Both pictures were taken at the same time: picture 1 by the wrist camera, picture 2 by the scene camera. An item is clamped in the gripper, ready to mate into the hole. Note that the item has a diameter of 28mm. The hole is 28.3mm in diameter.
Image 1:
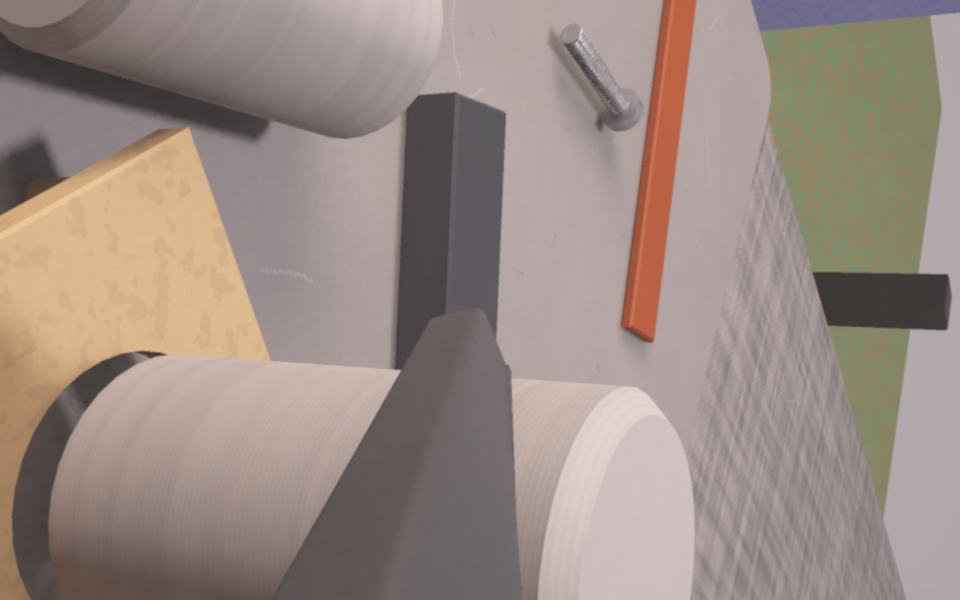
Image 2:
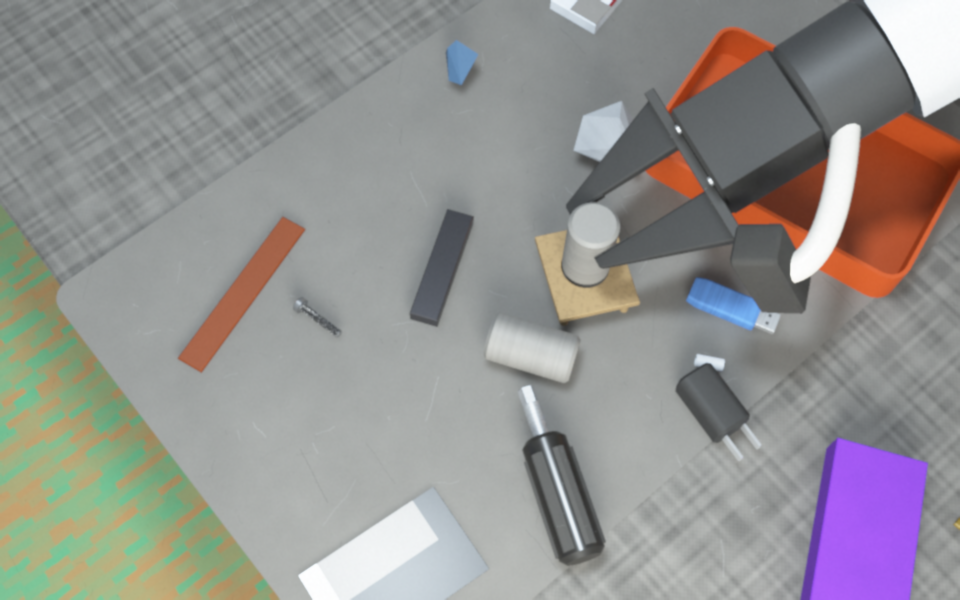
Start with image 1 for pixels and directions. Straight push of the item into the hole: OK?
Yes. It's lined up and straight, so slide it straight in.
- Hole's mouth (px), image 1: (136, 494)
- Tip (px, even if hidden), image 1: (154, 497)
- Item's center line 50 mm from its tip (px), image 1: (640, 574)
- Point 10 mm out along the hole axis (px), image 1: (212, 507)
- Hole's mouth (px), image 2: (585, 265)
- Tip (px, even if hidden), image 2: (585, 264)
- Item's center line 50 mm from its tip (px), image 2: (594, 223)
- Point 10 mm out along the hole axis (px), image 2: (587, 258)
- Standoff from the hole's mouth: 0.0024 m
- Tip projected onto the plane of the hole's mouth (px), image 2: (585, 265)
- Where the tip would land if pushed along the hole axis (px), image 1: (136, 494)
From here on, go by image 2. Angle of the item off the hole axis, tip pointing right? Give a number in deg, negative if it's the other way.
1
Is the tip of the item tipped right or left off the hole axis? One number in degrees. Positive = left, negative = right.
-1
